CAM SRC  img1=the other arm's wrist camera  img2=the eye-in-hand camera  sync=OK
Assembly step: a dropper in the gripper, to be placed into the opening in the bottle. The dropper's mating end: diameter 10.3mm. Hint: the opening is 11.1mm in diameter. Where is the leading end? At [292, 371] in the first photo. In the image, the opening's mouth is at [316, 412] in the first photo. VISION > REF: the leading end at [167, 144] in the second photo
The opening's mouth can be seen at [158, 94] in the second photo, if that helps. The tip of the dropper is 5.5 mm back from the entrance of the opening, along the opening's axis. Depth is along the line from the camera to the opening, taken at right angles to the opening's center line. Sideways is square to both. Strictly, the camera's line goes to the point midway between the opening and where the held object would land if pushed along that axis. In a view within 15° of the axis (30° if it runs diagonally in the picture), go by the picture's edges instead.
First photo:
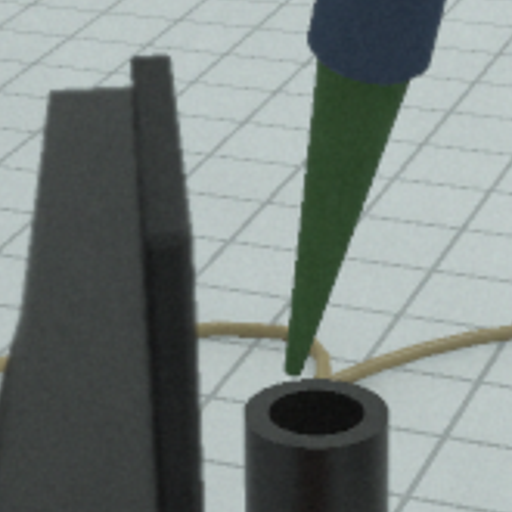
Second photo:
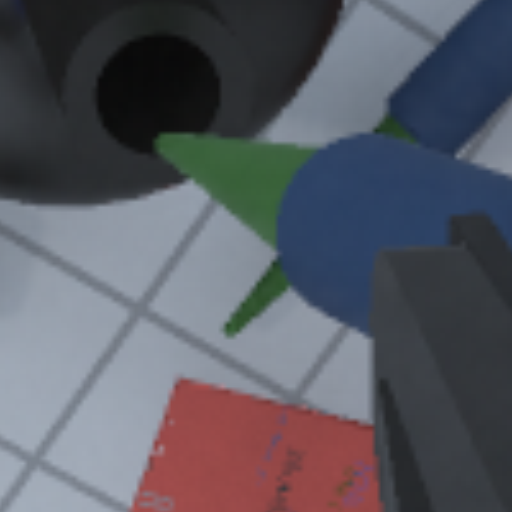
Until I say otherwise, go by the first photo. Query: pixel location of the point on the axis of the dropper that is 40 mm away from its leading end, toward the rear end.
[365, 64]
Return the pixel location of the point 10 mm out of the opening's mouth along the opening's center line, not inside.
[315, 333]
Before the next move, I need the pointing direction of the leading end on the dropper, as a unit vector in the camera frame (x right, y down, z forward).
[-0.16, 0.85, 0.51]
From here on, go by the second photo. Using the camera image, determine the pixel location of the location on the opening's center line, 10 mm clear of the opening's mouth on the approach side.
[176, 128]
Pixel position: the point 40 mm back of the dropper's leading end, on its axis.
[354, 223]
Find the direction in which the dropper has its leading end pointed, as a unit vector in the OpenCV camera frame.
[-0.32, -0.22, 0.92]
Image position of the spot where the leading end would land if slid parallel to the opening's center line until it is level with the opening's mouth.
[158, 124]
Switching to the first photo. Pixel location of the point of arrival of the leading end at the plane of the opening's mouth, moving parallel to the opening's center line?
[292, 414]
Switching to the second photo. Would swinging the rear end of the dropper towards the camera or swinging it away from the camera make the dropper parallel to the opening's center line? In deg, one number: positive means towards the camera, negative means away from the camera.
-4
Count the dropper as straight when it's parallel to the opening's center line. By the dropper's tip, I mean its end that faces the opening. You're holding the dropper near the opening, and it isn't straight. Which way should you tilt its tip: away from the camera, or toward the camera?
toward
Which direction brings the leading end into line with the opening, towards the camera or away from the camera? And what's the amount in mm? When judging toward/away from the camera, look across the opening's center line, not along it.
towards, 2.5 mm
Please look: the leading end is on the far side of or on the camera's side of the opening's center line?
far side
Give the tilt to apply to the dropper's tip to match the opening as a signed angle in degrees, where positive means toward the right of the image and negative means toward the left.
+13°
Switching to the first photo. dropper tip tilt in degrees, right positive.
-11
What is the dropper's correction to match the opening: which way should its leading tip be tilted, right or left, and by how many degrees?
Right, 11 degrees
